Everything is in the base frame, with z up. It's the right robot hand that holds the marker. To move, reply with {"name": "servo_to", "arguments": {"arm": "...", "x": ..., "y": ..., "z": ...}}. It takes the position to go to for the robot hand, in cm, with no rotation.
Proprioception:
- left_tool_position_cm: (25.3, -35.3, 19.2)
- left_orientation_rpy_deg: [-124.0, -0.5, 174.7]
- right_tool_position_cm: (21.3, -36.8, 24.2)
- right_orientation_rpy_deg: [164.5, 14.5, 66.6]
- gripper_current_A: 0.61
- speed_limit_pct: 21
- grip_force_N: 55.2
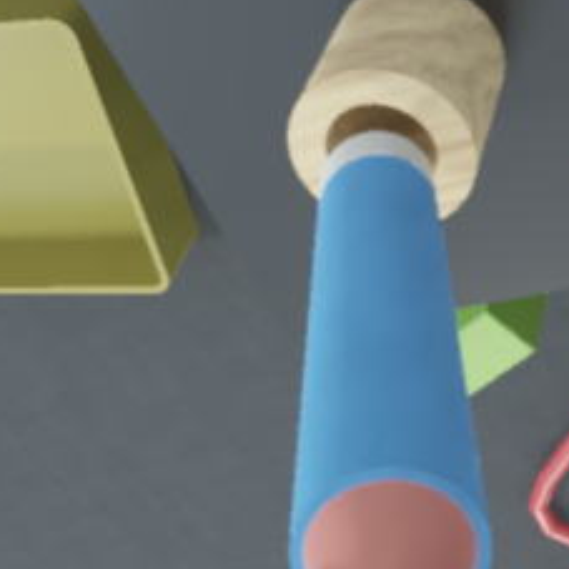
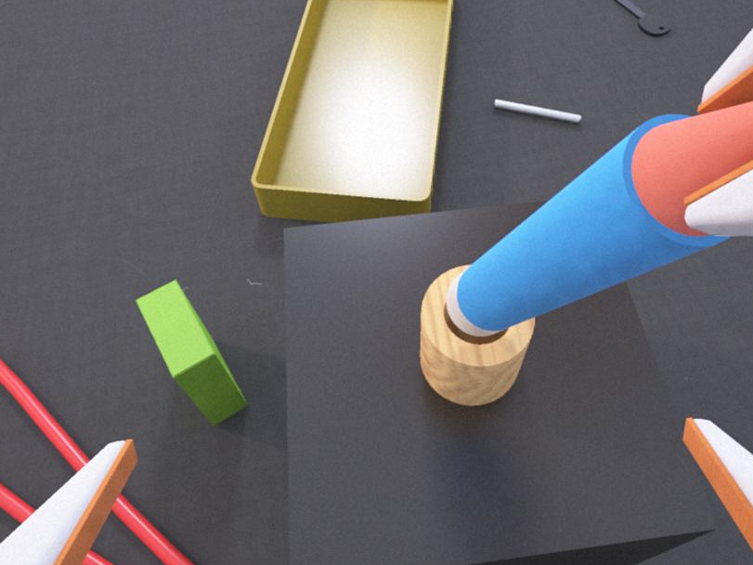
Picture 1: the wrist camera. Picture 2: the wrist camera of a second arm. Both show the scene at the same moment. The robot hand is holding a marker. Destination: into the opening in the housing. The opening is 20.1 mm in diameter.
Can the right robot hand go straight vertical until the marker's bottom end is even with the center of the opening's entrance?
{"name": "servo_to", "arguments": {"arm": "right", "x": 21.3, "y": -36.8, "z": 23.4}}
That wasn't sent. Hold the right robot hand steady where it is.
{"name": "servo_to", "arguments": {"arm": "right", "x": 21.3, "y": -36.8, "z": 24.2}}
